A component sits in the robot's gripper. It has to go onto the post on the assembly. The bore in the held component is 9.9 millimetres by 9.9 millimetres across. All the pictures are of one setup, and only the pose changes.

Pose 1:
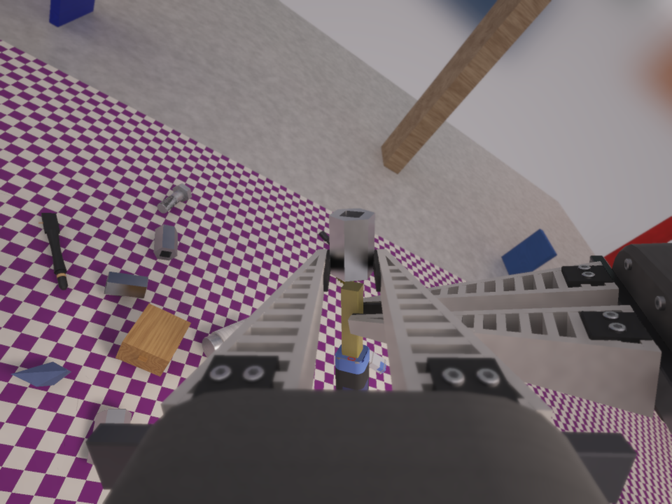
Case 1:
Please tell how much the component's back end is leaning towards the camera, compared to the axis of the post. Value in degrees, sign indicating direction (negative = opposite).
0
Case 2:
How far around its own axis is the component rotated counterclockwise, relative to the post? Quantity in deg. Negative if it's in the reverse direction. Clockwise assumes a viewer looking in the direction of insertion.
0
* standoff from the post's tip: 8 mm

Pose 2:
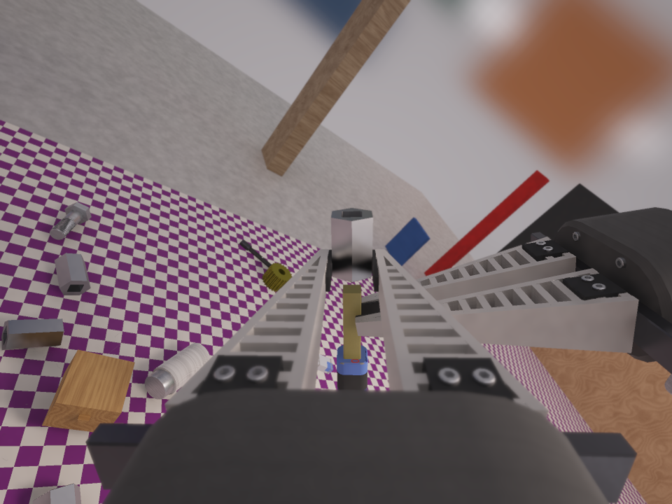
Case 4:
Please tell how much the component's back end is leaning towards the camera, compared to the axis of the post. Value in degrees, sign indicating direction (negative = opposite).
0
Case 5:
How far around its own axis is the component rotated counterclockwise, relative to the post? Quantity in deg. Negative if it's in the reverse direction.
0
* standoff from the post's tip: 9 mm

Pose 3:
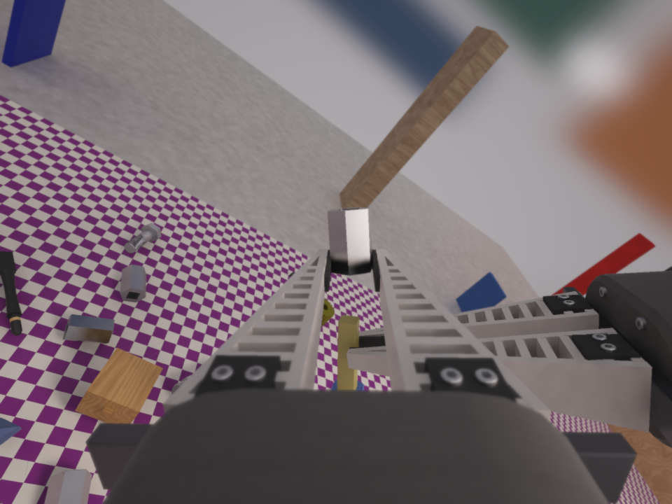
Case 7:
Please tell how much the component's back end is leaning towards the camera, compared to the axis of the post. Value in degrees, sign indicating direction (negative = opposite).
-5
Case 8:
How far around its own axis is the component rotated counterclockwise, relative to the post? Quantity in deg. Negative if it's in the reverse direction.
4
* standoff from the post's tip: 26 mm

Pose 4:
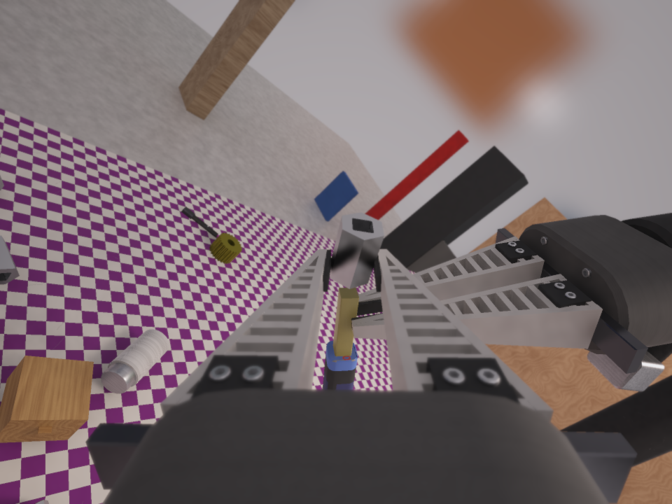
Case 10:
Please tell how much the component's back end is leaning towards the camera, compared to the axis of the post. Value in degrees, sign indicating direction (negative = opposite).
8
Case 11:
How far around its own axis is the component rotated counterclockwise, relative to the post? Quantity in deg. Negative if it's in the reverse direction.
-6
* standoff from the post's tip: 10 mm

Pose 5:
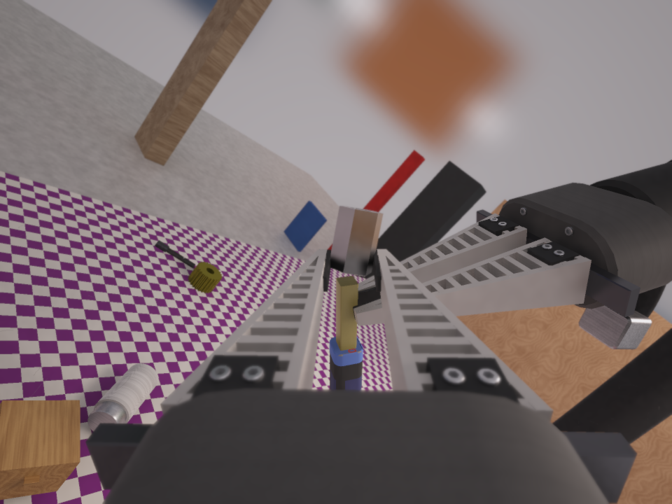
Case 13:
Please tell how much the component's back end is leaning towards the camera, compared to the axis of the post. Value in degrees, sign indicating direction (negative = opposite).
-16
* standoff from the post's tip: 8 mm

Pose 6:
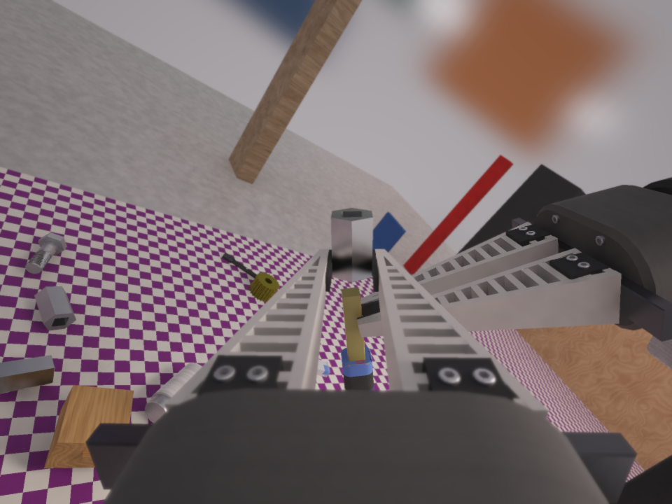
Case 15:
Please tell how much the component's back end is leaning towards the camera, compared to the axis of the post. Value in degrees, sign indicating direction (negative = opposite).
0
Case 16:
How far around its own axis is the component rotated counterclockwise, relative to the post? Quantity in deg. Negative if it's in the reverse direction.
-6
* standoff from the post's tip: 12 mm

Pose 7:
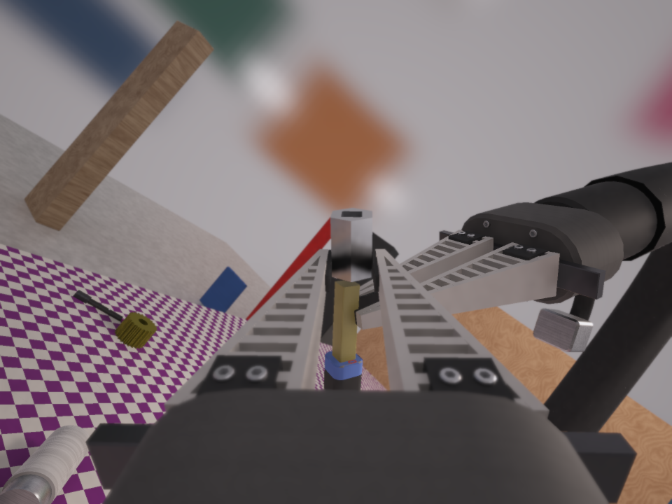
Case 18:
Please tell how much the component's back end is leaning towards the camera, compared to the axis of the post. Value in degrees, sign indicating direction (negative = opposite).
9
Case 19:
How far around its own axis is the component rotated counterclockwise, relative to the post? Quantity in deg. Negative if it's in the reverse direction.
-32
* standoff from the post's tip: 5 mm
